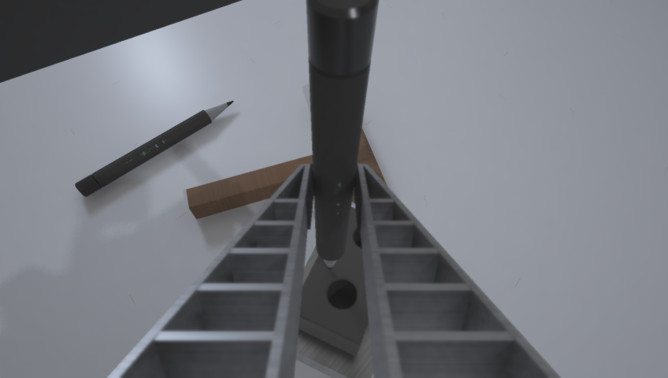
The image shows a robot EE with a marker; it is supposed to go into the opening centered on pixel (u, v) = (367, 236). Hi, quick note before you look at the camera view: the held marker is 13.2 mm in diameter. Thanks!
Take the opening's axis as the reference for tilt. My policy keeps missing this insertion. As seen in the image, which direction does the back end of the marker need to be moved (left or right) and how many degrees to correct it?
Left, 1.5 degrees
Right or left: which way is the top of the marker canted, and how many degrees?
Right, 1.5 degrees
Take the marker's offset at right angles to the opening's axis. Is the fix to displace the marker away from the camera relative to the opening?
Yes
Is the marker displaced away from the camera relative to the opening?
No
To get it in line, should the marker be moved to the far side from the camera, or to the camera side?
To the far side from the camera, 20 mm.
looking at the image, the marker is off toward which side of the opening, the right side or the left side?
the left side
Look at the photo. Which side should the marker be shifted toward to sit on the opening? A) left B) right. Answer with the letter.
B
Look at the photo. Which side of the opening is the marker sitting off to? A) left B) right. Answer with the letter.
A
